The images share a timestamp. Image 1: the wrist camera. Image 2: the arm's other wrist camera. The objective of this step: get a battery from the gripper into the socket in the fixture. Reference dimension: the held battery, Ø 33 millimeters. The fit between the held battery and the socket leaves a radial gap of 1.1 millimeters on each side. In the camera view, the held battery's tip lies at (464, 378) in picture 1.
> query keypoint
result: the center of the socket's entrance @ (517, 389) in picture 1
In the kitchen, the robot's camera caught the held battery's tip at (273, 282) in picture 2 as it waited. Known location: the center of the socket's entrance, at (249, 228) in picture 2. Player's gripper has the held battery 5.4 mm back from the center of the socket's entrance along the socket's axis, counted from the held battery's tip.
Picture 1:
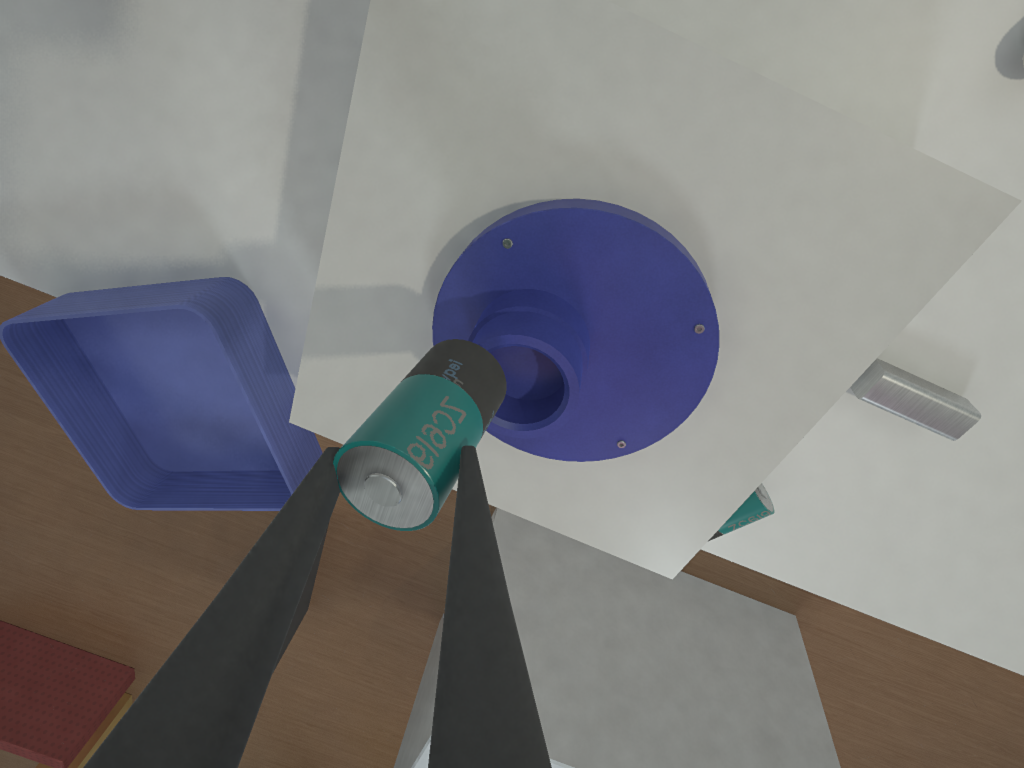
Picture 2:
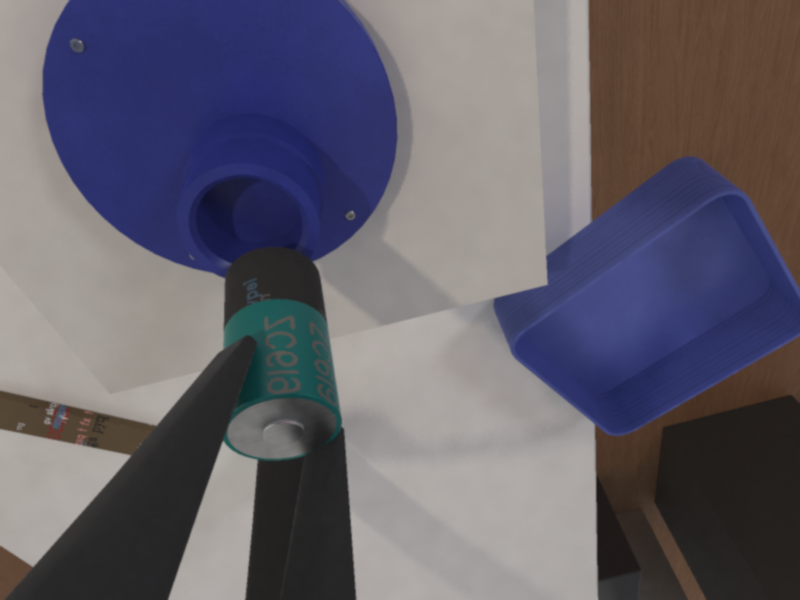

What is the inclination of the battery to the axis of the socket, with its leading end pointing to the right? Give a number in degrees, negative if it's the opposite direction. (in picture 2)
-5
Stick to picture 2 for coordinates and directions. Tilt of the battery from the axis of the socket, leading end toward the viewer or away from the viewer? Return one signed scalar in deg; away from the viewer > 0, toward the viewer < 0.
-5
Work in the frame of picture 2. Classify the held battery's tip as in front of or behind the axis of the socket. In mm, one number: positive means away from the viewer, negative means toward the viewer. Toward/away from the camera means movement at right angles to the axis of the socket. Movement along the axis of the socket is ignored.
18
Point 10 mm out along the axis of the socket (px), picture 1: (513, 404)
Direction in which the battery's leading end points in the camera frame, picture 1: [0.29, -0.50, 0.82]
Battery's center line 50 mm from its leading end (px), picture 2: (281, 398)
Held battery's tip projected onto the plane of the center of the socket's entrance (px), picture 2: (274, 273)
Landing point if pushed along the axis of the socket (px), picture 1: (468, 371)
